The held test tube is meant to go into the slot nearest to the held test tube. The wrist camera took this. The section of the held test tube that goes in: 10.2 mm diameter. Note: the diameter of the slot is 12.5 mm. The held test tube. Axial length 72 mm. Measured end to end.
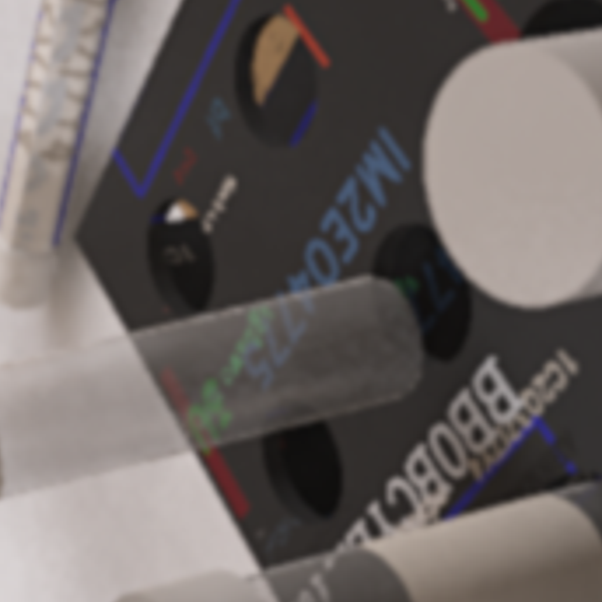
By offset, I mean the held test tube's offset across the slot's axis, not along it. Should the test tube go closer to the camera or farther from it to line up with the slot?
Farther
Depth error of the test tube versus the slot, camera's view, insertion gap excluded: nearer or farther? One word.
nearer
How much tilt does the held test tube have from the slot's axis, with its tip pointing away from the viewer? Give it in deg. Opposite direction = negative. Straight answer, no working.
-11
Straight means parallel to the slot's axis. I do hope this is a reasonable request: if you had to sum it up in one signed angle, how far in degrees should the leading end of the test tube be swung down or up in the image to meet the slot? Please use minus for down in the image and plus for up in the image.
-2°
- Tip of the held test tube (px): (392, 335)
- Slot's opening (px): (419, 295)
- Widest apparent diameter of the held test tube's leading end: 112 px
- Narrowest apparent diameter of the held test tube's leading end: 53 px
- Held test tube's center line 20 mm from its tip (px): (165, 391)
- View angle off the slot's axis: 51 degrees
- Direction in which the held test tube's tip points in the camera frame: [0.96, -0.22, 0.19]
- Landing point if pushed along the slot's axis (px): (453, 321)
